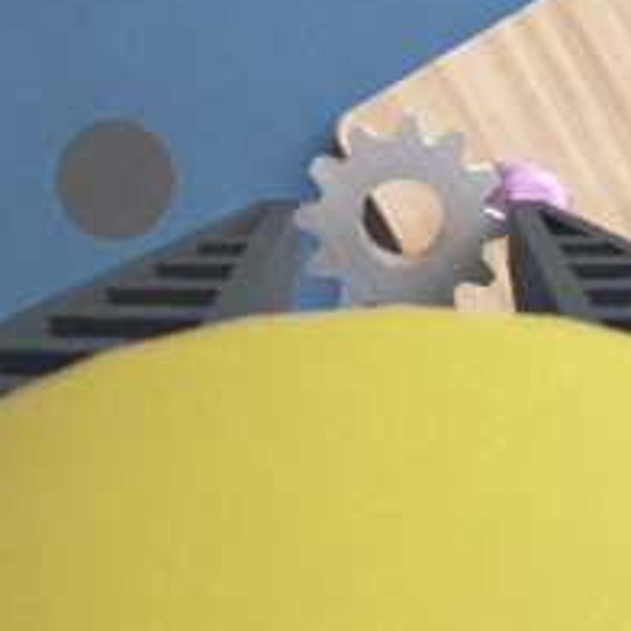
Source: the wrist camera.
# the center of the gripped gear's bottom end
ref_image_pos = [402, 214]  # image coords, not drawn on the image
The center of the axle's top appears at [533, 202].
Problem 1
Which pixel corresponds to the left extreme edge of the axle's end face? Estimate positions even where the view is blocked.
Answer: [511, 202]
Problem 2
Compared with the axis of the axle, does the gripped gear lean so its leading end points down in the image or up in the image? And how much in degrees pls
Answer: 0 degrees
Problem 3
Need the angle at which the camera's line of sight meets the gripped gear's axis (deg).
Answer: 4 degrees
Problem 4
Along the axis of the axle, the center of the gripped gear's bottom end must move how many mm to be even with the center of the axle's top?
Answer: Hard to tell from nearly end-on: probably 6 to 30 mm. A look from the side would settle it.
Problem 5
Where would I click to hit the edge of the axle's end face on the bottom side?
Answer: [533, 224]
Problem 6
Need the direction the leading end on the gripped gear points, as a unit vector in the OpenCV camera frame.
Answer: [0.00, -0.04, 1.00]
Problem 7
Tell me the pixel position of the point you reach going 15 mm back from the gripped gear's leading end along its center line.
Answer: [402, 222]
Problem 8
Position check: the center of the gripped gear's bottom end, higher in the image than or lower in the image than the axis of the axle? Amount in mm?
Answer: lower, 0.2 mm
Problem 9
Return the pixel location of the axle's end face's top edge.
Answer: [533, 180]
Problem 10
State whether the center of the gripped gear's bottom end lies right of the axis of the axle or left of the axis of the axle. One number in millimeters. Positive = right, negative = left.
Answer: -21.2
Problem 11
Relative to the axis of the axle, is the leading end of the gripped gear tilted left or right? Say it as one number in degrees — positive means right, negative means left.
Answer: 0
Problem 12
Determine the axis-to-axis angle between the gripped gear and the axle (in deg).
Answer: 0 degrees
